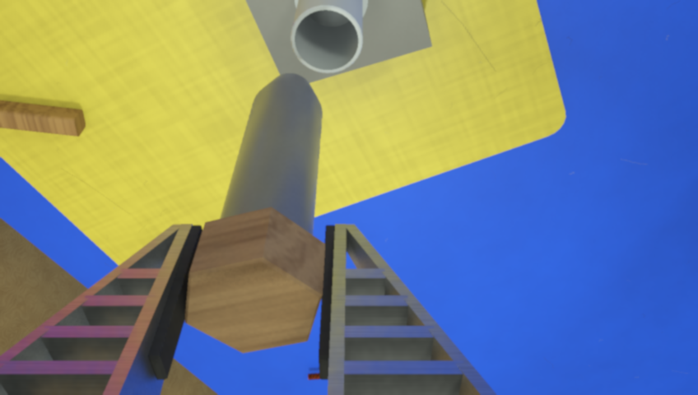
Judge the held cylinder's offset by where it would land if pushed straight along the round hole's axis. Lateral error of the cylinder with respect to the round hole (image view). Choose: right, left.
Left

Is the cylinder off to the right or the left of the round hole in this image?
The left

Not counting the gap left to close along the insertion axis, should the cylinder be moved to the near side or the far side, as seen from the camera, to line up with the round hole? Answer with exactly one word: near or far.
near

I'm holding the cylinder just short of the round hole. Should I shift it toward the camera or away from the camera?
I should shift it toward the camera.

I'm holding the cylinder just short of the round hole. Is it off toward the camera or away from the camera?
It's off away from the camera.

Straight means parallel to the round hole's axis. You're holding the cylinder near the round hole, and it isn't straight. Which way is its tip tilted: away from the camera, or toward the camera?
away
